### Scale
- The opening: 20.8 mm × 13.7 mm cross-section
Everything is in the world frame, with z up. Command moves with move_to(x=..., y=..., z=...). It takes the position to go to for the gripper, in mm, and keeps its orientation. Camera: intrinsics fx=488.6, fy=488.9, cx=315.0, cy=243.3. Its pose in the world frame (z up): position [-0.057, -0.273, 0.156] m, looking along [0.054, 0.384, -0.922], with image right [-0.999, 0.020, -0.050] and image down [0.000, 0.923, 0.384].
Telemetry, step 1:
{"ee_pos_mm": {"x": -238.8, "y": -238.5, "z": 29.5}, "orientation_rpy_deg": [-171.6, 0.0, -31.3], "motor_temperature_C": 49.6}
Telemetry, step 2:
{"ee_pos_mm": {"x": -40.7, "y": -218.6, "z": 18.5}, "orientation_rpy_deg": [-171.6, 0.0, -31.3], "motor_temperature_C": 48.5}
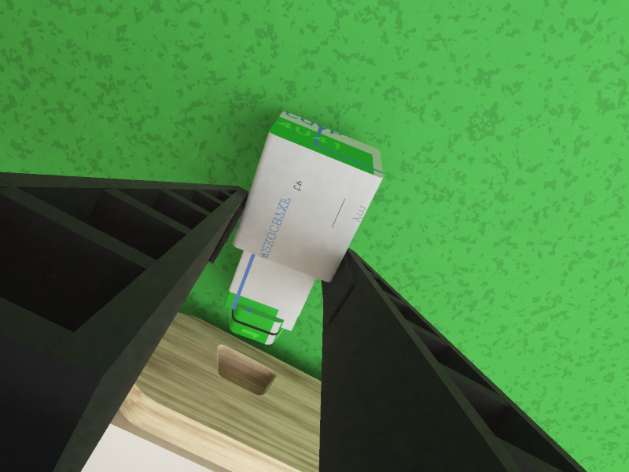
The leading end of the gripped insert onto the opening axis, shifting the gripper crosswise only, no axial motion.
move_to(x=-44.3, y=-216.4, z=24.5)

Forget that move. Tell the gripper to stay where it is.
move_to(x=-40.7, y=-218.6, z=18.5)

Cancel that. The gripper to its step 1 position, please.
move_to(x=-238.8, y=-238.5, z=29.5)

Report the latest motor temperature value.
48.5 C
